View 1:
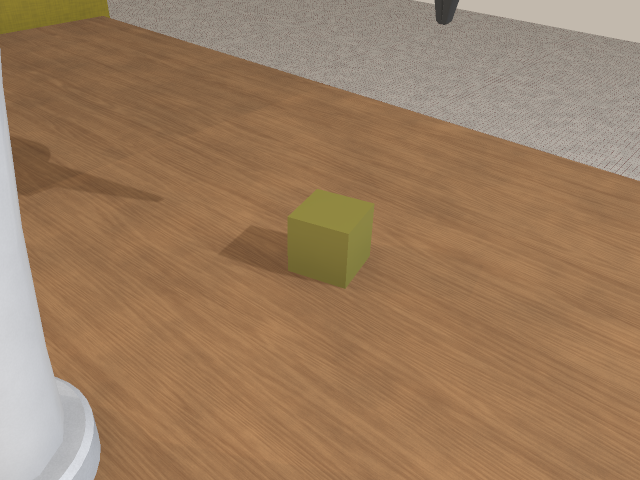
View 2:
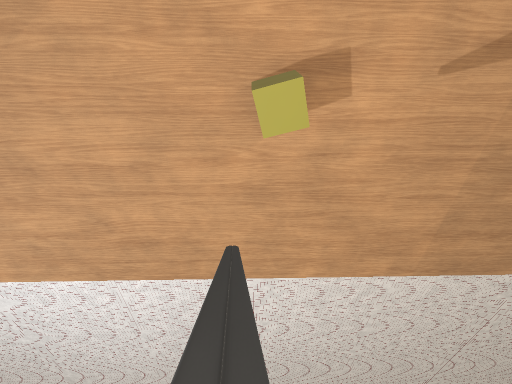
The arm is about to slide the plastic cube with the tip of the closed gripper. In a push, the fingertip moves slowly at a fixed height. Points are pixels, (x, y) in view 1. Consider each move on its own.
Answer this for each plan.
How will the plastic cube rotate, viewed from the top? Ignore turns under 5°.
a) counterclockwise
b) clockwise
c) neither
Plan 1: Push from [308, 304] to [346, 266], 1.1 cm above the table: a
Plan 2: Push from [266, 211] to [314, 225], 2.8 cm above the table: c
